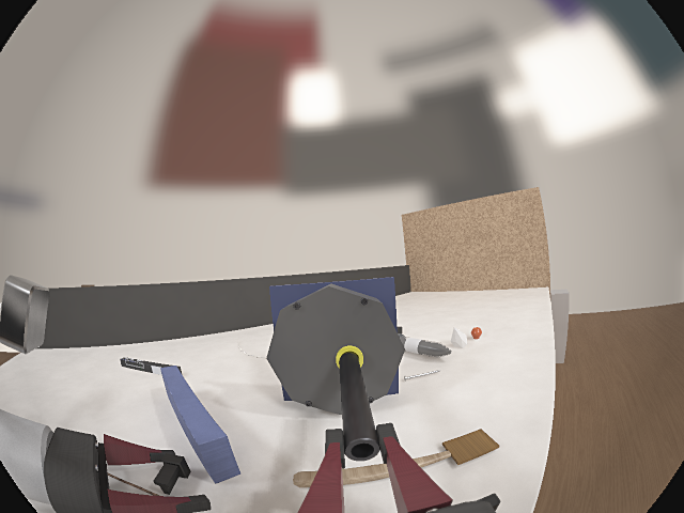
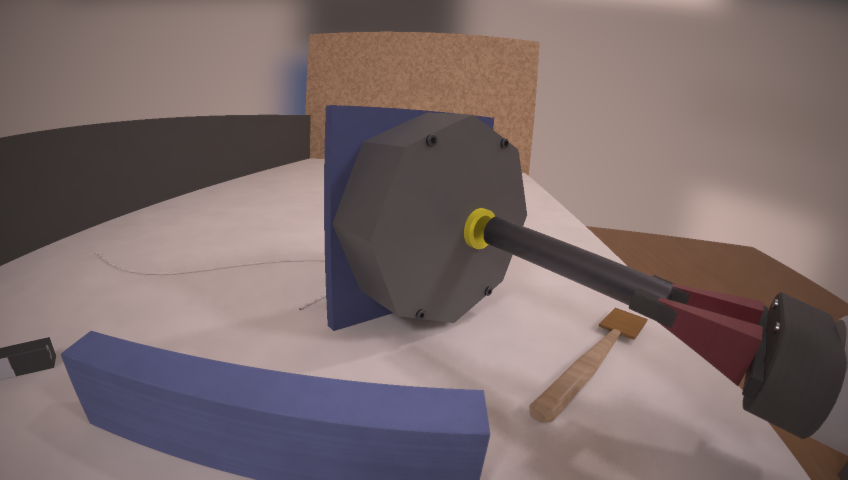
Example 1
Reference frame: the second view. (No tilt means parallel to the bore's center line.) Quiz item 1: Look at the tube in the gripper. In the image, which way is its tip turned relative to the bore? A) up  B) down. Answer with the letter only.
A
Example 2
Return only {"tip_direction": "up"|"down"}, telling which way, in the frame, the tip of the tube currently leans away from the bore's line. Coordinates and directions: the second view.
{"tip_direction": "up"}
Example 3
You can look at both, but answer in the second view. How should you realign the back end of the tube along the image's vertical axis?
Tilt it up
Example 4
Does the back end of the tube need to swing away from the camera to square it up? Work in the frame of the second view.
No
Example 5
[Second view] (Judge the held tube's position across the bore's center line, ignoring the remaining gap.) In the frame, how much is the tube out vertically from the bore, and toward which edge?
1.4 mm, toward the top edge
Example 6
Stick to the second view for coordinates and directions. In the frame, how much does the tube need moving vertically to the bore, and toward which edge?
1.4 mm, toward the bottom edge
